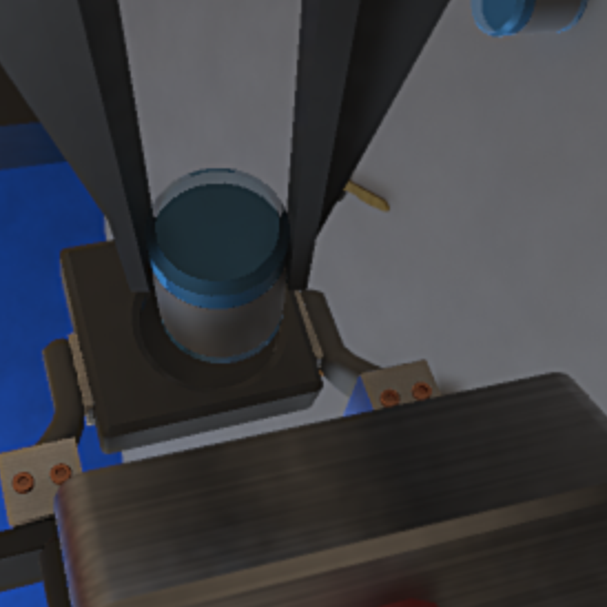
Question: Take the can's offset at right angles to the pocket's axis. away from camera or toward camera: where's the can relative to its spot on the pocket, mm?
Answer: toward camera, 8.2 mm
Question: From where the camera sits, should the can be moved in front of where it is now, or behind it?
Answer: behind
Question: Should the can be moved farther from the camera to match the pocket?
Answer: Yes
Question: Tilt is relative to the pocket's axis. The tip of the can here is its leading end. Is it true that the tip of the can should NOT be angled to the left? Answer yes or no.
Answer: no
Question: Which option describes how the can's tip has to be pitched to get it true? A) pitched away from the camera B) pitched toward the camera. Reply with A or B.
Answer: B
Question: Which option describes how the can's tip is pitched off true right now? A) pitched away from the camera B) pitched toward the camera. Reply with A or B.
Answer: A
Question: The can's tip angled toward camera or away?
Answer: away
